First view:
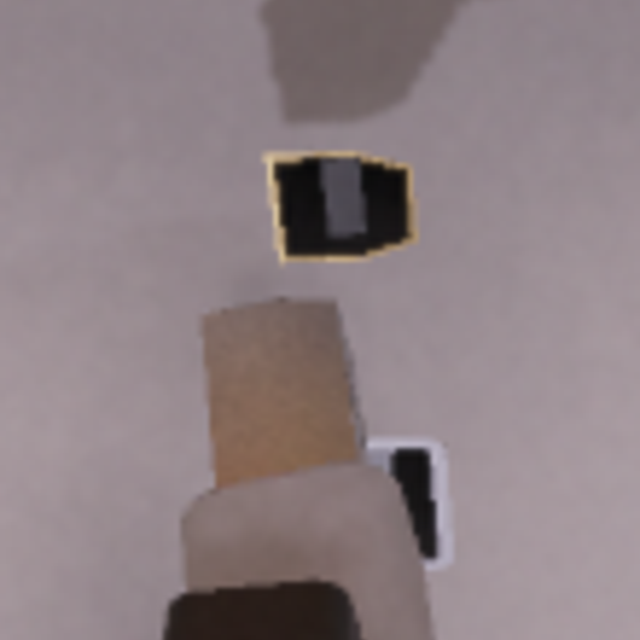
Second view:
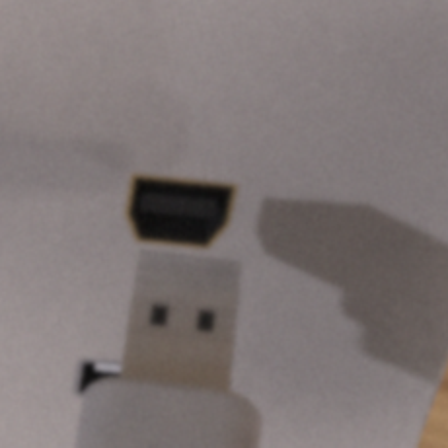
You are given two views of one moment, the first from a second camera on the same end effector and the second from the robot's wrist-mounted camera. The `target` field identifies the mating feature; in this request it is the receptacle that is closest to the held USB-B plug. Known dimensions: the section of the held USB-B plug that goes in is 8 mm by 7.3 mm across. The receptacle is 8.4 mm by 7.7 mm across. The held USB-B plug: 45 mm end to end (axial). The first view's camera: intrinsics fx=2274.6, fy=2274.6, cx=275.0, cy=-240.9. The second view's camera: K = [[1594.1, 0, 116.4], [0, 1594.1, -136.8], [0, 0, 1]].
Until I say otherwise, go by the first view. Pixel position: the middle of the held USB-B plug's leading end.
[280, 339]
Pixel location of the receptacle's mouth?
[343, 206]
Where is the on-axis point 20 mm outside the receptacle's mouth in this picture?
[340, 493]
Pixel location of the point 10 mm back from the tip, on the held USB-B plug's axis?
[298, 500]
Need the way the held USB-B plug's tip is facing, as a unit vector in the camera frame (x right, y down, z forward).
[-0.10, -0.64, 0.76]
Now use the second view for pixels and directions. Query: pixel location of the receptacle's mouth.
[178, 212]
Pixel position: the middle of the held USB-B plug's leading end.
[189, 280]
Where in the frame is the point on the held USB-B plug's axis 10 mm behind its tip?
[175, 395]
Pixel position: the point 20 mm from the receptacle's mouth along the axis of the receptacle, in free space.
[178, 413]
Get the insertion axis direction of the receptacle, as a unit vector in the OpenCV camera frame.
[0.03, -0.58, 0.81]
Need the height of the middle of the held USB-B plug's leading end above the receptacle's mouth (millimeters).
10.1 mm
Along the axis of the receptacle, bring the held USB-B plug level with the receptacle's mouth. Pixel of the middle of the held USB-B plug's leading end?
[188, 185]
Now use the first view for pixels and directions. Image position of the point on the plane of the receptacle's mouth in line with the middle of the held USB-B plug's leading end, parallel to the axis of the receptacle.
[285, 204]
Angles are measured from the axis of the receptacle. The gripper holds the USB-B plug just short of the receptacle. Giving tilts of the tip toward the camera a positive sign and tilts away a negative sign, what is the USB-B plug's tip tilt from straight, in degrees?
+5°
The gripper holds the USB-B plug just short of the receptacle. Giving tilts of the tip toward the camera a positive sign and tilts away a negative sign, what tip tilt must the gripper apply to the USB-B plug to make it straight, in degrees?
-5°
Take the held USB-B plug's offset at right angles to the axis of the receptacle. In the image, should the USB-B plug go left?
No
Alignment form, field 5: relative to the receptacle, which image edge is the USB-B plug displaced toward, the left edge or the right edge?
Left edge
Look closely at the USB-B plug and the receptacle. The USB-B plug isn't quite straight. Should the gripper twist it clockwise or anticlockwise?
clockwise
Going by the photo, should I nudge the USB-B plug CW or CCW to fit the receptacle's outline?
Nudge it 6° CW.
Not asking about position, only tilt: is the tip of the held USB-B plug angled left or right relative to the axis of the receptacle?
left
